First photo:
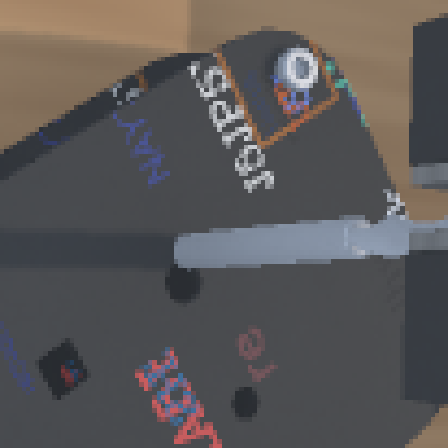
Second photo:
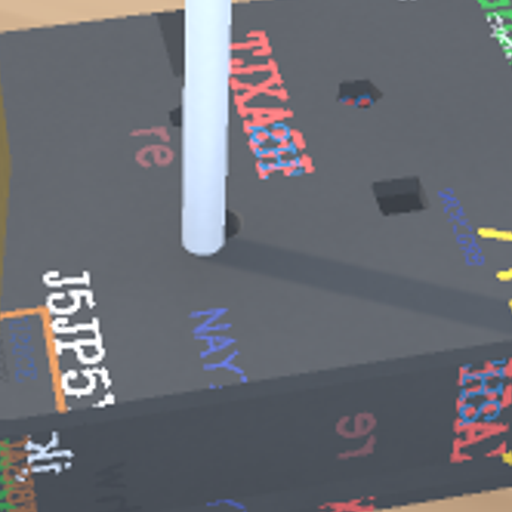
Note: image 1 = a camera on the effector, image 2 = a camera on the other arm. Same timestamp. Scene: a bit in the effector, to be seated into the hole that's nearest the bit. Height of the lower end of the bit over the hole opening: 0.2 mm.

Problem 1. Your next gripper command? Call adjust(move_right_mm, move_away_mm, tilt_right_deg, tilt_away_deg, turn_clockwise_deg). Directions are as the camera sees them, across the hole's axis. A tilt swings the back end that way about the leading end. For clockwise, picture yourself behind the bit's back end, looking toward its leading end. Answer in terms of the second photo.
adjust(1.2, 2.5, -2, 1, 0)
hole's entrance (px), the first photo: (183,282)
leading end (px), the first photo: (186,251)
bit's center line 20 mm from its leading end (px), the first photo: (311,241)
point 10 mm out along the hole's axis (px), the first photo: (245,279)
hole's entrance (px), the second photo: (217,222)
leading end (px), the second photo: (203,243)
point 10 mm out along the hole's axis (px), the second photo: (215,122)
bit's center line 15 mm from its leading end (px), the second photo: (206,91)
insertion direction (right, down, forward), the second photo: [0.00, 0.80, 0.59]
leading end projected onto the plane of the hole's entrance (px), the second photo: (203,245)
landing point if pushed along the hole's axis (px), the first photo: (185,251)
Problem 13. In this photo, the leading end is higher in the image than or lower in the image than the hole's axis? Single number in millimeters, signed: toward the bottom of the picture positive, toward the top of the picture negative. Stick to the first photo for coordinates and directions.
-2.7
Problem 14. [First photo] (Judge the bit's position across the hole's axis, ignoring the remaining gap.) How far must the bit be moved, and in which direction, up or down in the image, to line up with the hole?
2.7 mm down
